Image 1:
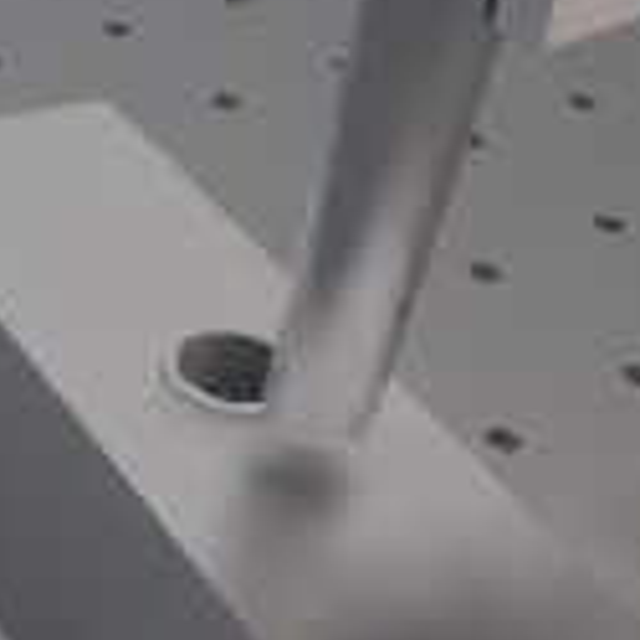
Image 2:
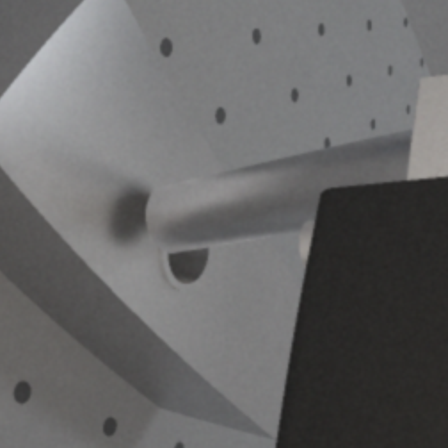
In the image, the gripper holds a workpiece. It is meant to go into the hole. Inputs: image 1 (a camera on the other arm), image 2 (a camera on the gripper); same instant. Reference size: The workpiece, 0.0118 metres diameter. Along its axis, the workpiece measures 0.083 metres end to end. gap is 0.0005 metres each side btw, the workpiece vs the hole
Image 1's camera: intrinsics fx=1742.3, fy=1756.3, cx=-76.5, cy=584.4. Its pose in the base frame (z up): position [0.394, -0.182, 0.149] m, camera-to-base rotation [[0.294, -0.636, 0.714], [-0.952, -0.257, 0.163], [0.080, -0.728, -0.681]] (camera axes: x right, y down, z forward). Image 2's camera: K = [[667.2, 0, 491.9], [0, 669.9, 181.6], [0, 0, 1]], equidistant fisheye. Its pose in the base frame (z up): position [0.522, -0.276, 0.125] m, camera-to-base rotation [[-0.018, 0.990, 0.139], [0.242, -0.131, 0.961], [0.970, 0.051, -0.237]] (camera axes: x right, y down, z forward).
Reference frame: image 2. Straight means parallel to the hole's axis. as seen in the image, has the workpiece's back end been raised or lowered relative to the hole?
it's been raised.
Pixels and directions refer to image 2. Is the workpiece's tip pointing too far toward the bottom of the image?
Yes
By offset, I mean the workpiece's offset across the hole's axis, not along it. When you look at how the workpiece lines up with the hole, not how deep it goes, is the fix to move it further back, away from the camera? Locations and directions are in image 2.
Yes
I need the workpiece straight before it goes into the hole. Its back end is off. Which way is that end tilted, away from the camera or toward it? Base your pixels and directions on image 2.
Toward the camera.
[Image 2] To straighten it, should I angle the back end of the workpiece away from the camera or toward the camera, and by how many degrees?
Away from the camera, 3 degrees
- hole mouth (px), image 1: (234, 366)
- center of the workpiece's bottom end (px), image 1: (319, 402)
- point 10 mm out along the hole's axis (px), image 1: (254, 288)
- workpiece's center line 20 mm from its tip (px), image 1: (360, 261)
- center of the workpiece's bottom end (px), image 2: (169, 219)
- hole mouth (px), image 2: (189, 250)
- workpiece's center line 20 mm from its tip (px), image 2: (256, 201)
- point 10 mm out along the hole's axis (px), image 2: (229, 256)
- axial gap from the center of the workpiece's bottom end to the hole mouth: 3.7 mm
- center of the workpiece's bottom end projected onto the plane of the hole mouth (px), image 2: (154, 218)
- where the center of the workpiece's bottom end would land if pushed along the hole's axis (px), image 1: (311, 431)
